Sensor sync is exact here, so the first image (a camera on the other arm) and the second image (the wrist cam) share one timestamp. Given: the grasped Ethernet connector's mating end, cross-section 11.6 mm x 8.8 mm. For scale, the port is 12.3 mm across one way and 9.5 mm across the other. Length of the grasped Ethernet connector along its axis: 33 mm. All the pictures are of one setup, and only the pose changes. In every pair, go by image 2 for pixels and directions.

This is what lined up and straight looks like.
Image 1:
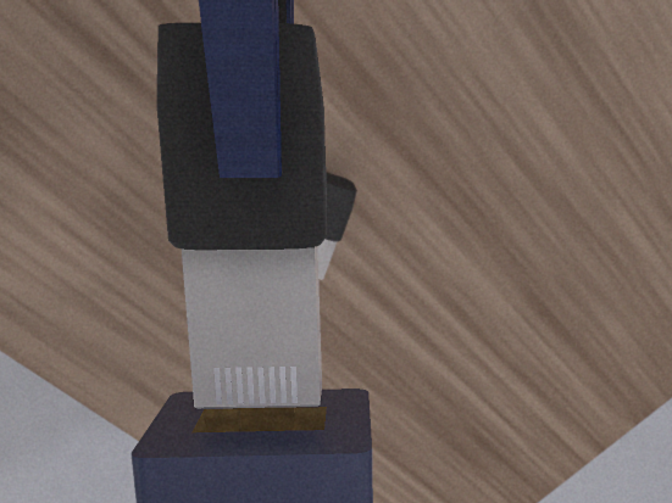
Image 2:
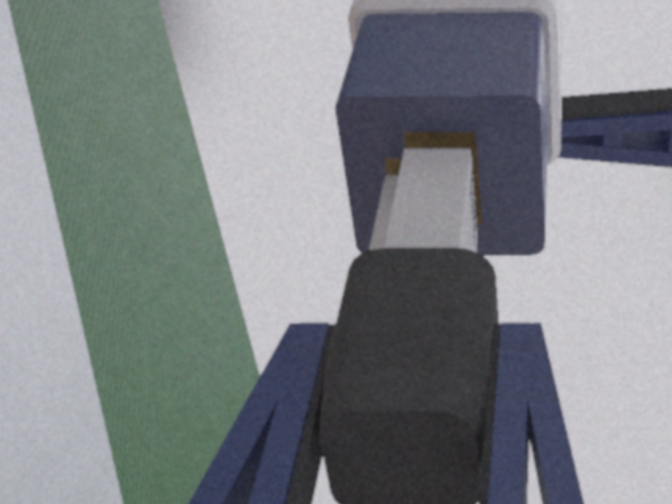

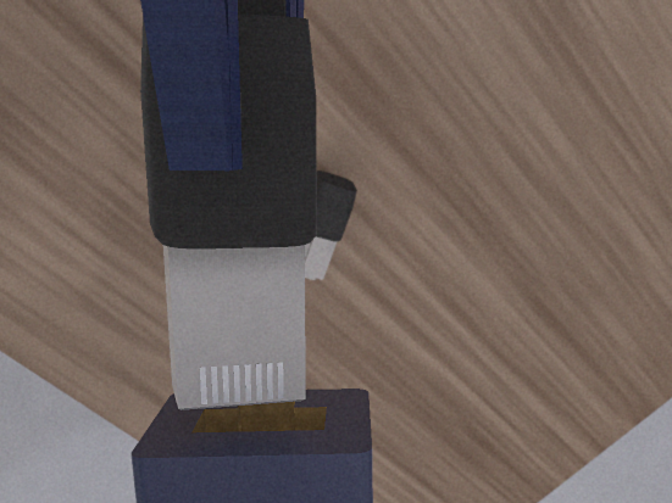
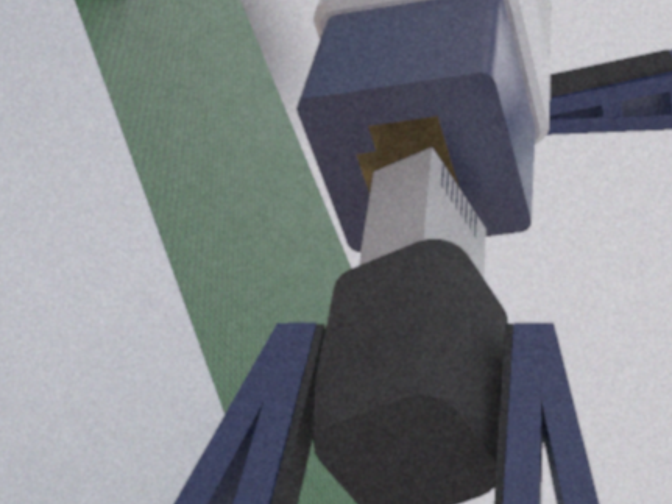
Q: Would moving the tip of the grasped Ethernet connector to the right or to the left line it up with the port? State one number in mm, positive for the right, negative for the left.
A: -2
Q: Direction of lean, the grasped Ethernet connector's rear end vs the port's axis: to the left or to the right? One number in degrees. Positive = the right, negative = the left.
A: +2
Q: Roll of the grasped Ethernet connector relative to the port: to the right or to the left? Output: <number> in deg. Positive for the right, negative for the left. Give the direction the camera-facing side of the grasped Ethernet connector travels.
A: -15
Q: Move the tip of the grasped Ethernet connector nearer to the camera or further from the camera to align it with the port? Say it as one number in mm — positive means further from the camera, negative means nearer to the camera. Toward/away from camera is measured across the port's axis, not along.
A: -1

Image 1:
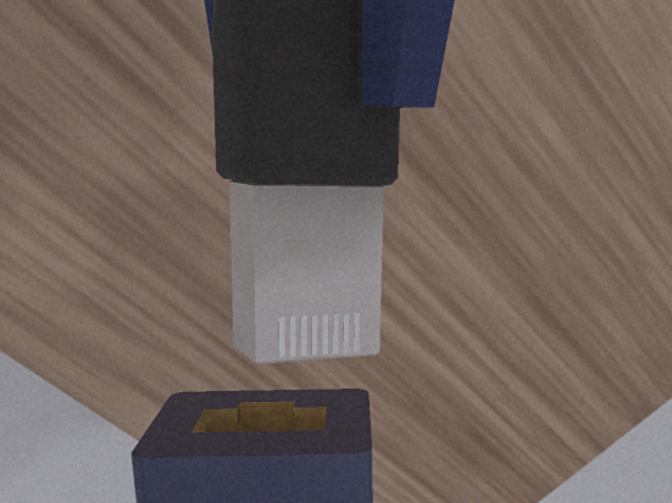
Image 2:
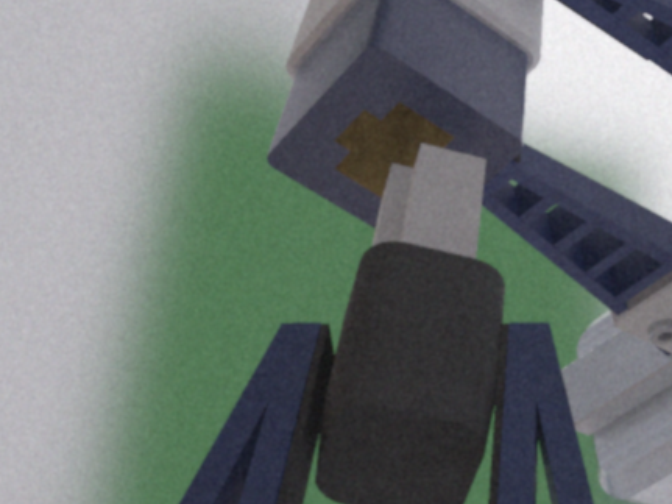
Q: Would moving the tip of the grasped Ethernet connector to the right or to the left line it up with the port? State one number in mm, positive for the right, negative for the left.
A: -6
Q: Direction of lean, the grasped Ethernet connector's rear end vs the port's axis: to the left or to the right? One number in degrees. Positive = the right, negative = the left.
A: 0
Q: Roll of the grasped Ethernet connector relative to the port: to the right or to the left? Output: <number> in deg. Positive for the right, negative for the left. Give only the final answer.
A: -24
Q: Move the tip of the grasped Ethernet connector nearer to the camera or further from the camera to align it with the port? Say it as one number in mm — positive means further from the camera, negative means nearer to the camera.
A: +2

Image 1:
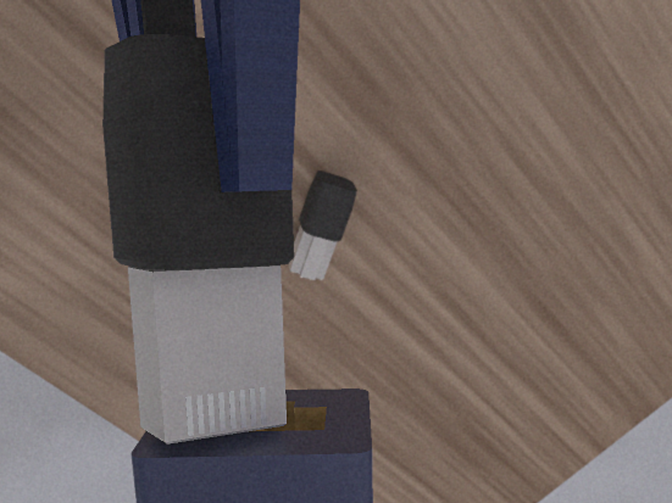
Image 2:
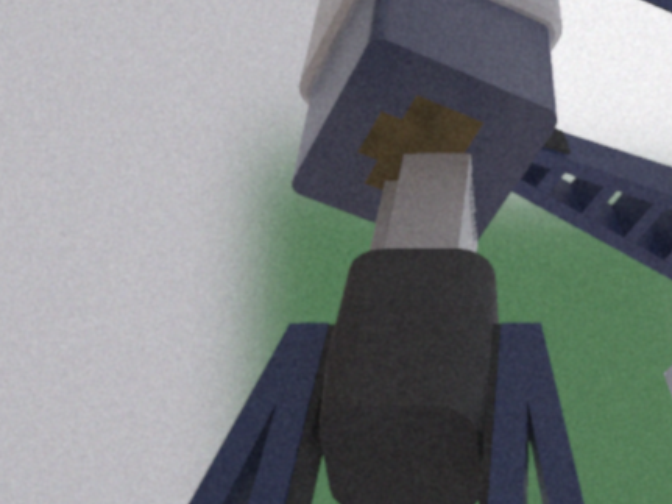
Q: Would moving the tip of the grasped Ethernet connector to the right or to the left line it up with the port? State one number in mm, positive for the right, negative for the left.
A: -2
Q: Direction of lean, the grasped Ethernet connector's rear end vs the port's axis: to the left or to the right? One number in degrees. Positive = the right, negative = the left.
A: -4
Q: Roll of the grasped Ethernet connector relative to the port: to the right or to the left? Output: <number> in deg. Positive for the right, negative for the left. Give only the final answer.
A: -31
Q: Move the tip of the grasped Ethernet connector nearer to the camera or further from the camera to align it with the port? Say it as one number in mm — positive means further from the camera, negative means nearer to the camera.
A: -5
